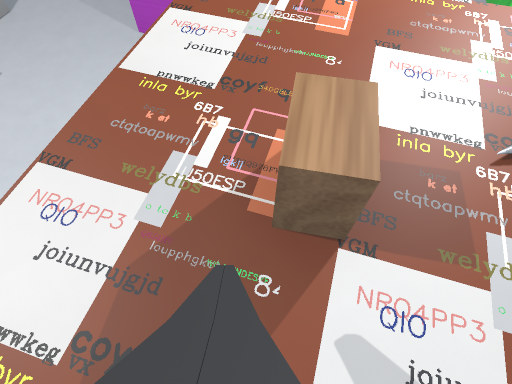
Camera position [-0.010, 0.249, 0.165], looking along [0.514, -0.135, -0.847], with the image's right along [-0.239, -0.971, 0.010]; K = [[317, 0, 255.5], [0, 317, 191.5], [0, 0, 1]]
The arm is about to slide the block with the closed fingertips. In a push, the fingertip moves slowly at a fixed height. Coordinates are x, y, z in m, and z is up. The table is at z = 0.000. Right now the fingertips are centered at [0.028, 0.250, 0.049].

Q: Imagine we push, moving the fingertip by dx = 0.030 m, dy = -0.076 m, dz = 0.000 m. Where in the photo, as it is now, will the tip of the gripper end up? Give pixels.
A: [378, 170]

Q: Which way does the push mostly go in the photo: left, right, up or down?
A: right

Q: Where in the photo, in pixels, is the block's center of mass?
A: [321, 159]

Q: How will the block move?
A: It slides, and turns counterclockwise by about 25° (seen from above).
